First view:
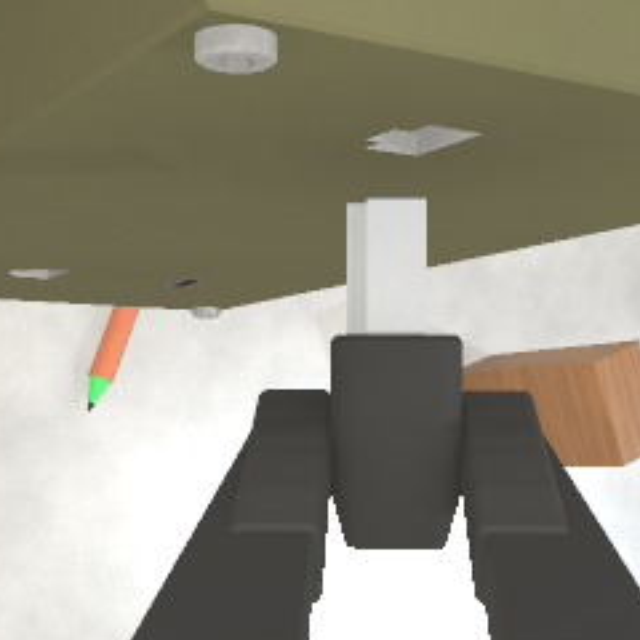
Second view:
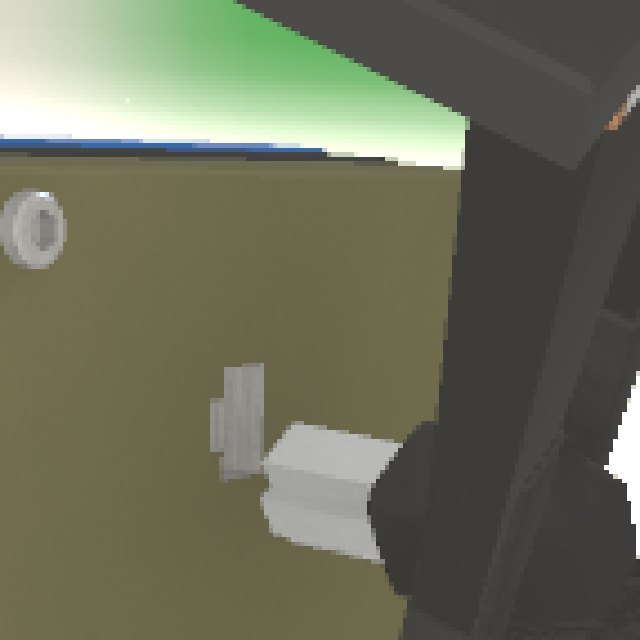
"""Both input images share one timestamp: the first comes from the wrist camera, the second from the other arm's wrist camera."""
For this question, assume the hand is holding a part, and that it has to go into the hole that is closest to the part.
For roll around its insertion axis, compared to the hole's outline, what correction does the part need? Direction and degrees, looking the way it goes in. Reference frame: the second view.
Clockwise 34°

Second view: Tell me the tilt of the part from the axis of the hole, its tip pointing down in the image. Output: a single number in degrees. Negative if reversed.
-2

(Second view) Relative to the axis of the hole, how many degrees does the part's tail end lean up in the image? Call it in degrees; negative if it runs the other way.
-2

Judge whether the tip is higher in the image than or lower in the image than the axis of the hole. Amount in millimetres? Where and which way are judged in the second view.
Lower, 5.6 mm

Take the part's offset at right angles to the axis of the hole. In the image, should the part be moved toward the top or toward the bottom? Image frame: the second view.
Top

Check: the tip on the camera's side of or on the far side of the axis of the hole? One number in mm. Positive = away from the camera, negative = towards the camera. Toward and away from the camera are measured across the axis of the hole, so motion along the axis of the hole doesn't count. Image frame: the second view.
1.6
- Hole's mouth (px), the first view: [422, 141]
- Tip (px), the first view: [396, 205]
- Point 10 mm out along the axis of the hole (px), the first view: [423, 231]
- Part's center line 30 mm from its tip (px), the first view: [395, 469]
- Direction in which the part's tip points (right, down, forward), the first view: [0.00, -1.00, 0.01]
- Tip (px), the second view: [290, 482]
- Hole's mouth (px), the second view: [243, 421]
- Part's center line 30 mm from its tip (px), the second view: [536, 534]
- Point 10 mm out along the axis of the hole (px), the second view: [320, 433]
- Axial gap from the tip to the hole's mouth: 6.1 mm
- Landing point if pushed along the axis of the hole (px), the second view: [244, 474]
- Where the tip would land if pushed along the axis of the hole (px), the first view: [395, 152]

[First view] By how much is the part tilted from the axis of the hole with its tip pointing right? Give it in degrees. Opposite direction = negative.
1
